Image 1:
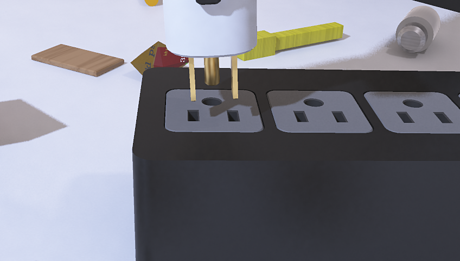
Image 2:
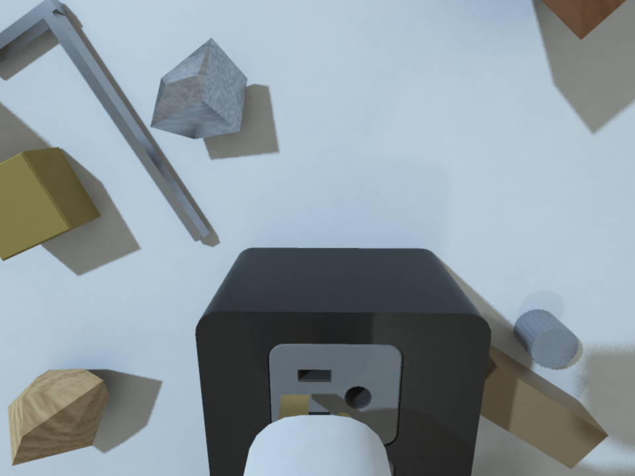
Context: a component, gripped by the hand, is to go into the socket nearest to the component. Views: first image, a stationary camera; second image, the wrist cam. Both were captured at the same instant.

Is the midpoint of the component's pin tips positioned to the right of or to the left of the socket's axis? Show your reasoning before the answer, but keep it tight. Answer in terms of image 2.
Tip at (317, 420), socket at (334, 397)
Gap along the axis ≈ 8.3 mm
Pushed straight in, it lands at (318, 396)
Its miss has a component of 16.8 px to the left
Scale that way ≈ 3.93 px/mm
Offset = 16.8 / 3.93 = 4.3 mm
Answer: Left
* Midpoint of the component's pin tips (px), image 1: (213, 90)
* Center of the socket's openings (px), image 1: (212, 108)
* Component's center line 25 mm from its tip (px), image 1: (210, 11)
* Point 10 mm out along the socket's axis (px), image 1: (213, 80)
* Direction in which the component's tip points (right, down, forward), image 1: [0.03, 0.90, 0.43]
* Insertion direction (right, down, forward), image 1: [-0.04, 0.89, 0.45]
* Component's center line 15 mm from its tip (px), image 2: (317, 471)
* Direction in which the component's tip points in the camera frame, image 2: [0.00, -0.23, 0.97]
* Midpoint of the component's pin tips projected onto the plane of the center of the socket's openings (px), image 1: (212, 114)
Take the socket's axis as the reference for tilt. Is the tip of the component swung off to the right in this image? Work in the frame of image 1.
Yes.
